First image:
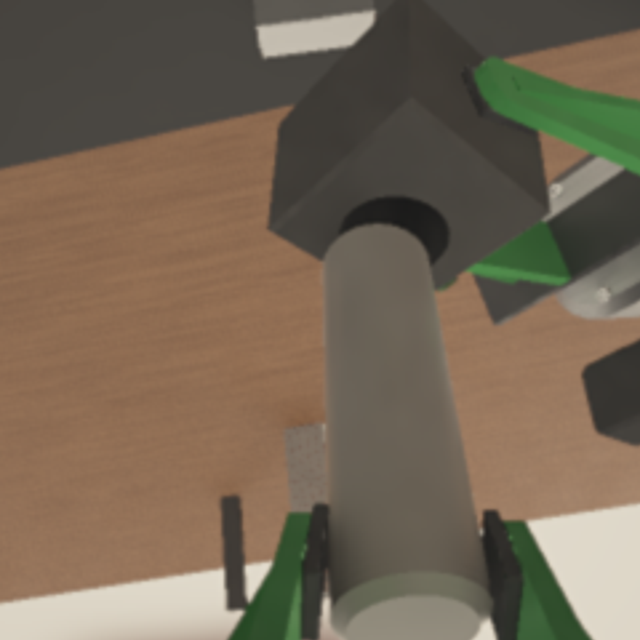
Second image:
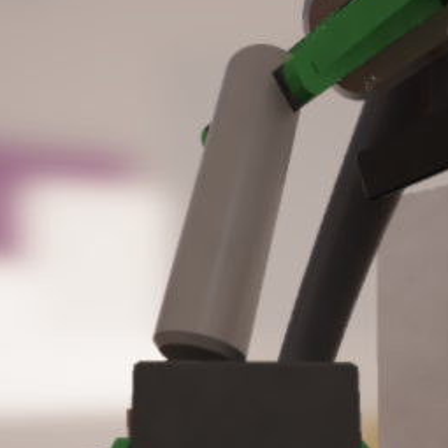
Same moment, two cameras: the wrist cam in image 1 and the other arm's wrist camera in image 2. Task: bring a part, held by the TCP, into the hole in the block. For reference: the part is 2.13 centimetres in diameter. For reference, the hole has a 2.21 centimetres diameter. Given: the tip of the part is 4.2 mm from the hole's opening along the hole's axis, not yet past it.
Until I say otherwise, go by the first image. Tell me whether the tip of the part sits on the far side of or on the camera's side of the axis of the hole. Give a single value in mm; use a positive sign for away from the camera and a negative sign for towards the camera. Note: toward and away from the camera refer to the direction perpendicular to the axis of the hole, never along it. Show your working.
The first image: tip at x=375, y=265, hole at x=394, y=238
The second image: tip at x=196, y=359, hole at x=219, y=378
Let g be the gap along the axis, d the offset away from the first image's camera, and s the offset to the right in the first image
s ≈ -3.8 mm
In the first image it looks 5.2 mm out along the axis: 0.72 g + 0.7 d + 0.01 s = 5.2
In the second image it looks 4.0 mm out along the axis: 0.98 g + 0.13 d + 0.13 s = 4.0
Solving: g = 4.2 mm, d = 3.2 mm
Final answer: 3.2
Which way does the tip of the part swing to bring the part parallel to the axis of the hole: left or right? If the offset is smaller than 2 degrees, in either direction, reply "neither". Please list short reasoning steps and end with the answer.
Tip at x=375, y=265
50 mm back along its center line: x=394, y=455
If it were straight, that would be at x=372, y=494
The difference has a component of 22.0 px right
At about 6.26 px/mm, that's 22.0 / 6.26 = 3.5 mm
Its rear end leans asin(3.5 / 50) = 4° that way, so its tip points left
Final answer: Right
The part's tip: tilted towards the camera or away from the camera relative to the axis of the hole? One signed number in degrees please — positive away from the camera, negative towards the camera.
13
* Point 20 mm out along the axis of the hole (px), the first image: x=394, y=318
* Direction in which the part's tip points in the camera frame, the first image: [-0.06, -0.73, 0.68]
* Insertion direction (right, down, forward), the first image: [0.01, -0.86, 0.50]
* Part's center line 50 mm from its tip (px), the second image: x=243, y=170
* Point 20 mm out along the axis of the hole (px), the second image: x=219, y=289
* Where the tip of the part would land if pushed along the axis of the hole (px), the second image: x=196, y=378
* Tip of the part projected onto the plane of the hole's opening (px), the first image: x=375, y=250
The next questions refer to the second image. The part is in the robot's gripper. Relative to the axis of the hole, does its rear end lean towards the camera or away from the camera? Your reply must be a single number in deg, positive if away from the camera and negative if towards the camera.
6
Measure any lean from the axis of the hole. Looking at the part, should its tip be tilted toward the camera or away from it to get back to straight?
away
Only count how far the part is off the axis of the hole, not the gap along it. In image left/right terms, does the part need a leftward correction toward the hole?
No
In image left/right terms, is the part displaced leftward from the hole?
Yes
